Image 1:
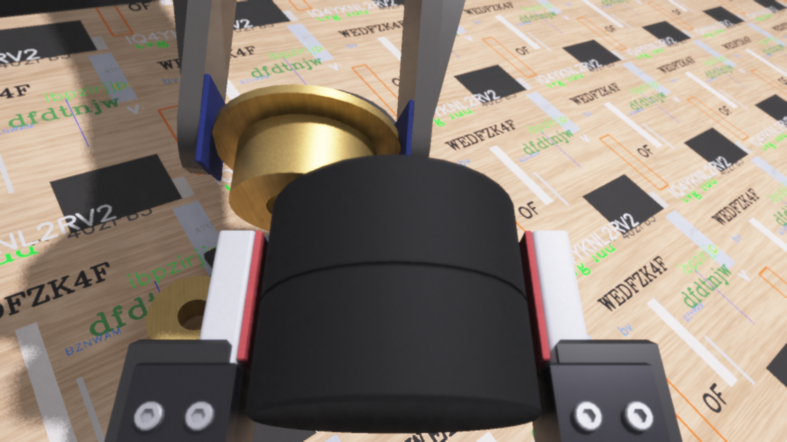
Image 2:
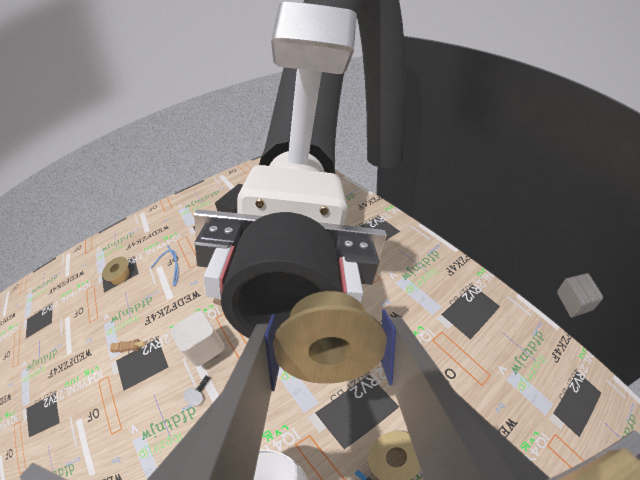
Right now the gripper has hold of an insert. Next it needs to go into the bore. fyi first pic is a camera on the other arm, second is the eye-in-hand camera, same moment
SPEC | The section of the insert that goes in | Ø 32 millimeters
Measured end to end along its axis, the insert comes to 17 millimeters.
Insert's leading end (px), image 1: (304, 209)
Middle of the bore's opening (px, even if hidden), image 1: (393, 223)
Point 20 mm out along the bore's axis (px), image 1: (393, 148)
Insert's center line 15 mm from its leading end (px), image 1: (309, 152)
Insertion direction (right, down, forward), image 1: [0.00, 0.88, -0.47]
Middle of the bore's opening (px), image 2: (280, 310)
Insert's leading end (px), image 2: (327, 321)
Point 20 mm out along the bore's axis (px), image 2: (277, 347)
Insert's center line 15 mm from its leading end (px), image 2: (329, 348)
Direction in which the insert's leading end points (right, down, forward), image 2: [-0.01, -0.49, 0.87]
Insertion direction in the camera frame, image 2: [-0.01, -0.53, 0.85]
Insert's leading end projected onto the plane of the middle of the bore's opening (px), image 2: (327, 315)
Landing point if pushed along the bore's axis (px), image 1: (302, 223)
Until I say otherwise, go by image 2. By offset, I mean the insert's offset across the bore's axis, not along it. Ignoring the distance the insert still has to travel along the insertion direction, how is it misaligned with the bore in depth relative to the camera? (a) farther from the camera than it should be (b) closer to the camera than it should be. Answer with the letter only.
a
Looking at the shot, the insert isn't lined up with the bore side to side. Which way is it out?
Right
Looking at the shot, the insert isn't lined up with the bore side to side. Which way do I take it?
Left
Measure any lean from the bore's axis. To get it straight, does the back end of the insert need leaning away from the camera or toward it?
Away from the camera
